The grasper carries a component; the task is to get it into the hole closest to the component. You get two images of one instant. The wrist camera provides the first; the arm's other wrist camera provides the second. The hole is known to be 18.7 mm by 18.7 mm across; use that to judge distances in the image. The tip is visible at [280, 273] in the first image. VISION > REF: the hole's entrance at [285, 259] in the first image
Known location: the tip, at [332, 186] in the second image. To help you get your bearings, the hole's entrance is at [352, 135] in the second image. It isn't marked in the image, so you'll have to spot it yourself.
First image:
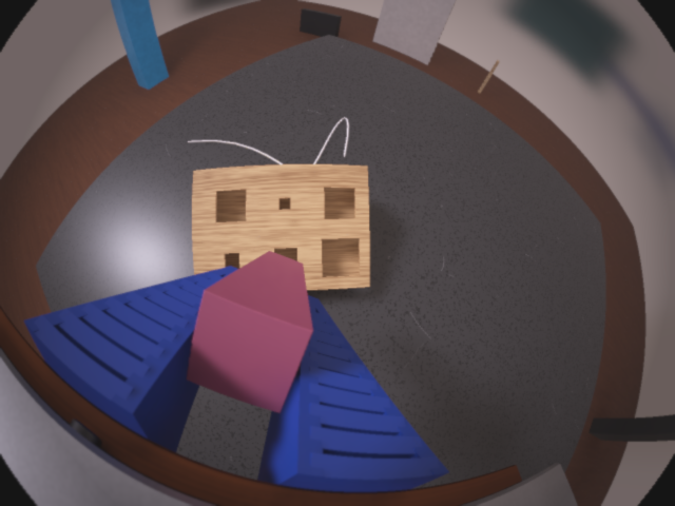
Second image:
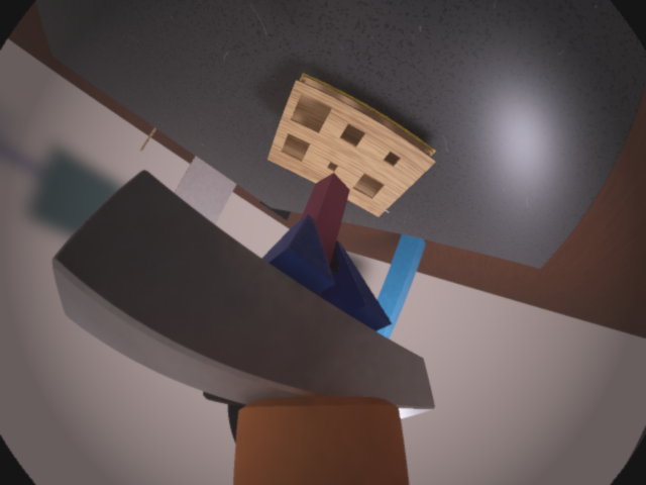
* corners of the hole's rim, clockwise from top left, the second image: [348, 123], [365, 133], [356, 147], [339, 138]
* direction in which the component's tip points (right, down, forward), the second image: [0.25, -0.79, 0.57]
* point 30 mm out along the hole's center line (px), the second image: [346, 151]
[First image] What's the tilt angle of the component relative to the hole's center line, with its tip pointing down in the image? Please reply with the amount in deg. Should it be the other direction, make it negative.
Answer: -0.5
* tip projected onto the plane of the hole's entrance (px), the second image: [351, 135]
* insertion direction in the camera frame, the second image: [0.26, -0.79, 0.56]
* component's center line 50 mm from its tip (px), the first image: [267, 302]
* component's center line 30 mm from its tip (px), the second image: [322, 216]
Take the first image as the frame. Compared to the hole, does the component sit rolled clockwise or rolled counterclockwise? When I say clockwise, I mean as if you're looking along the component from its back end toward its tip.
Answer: clockwise
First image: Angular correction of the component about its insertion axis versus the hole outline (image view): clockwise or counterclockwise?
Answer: counterclockwise
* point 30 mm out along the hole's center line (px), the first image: [284, 263]
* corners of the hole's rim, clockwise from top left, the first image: [274, 248], [297, 247], [297, 270], [274, 271]
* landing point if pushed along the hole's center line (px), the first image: [286, 258]
